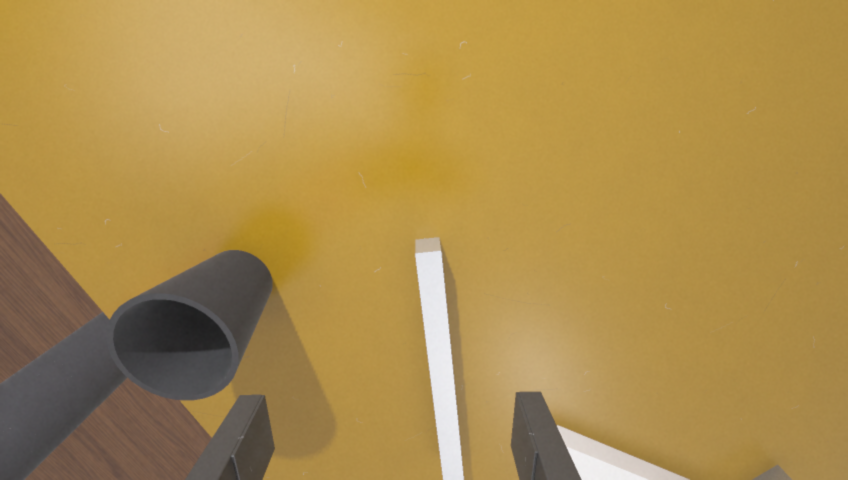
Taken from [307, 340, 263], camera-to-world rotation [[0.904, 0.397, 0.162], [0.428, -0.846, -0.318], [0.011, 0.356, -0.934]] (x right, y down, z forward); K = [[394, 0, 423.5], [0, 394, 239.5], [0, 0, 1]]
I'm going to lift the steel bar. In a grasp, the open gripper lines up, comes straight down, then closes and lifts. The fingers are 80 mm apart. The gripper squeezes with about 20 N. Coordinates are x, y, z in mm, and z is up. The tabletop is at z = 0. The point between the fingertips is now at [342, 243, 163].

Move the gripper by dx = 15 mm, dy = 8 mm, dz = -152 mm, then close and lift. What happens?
It swings in the fingers, since they grip too far from its center of mass.
